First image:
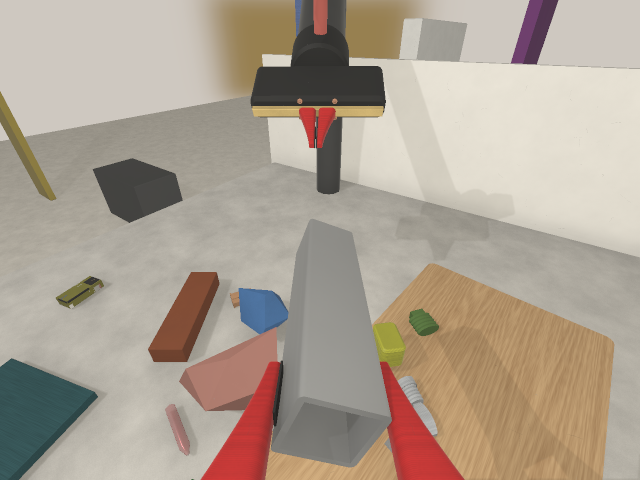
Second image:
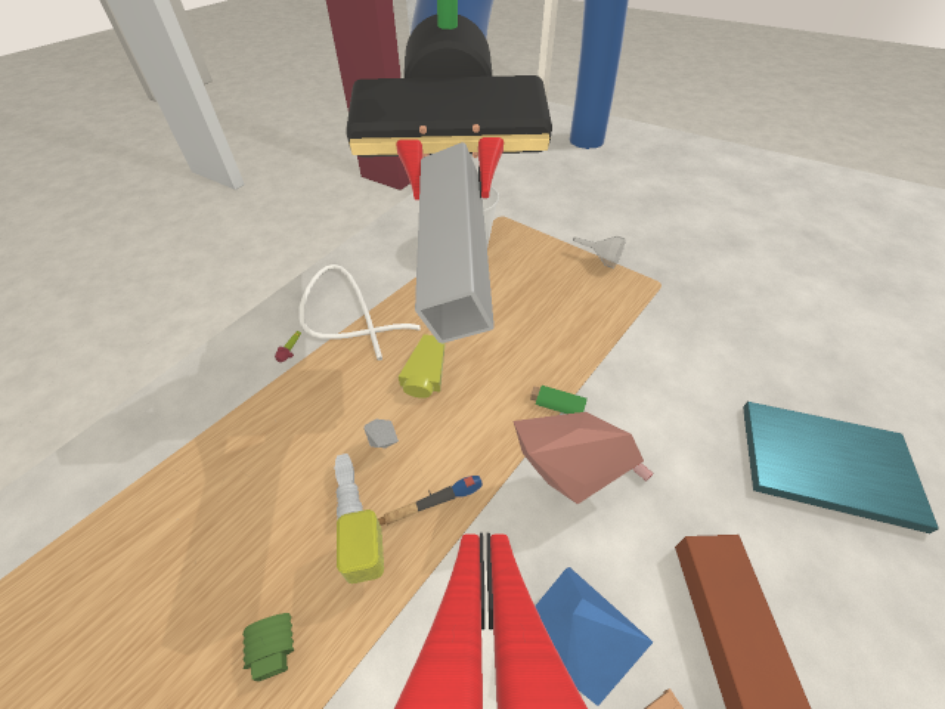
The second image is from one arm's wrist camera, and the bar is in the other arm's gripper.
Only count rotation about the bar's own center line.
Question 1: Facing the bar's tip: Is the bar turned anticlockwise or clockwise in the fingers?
Anticlockwise

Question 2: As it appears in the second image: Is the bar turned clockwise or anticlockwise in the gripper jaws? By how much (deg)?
20.9 degrees anticlockwise

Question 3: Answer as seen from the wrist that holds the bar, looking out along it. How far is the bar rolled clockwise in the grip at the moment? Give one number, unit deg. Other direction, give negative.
20.9
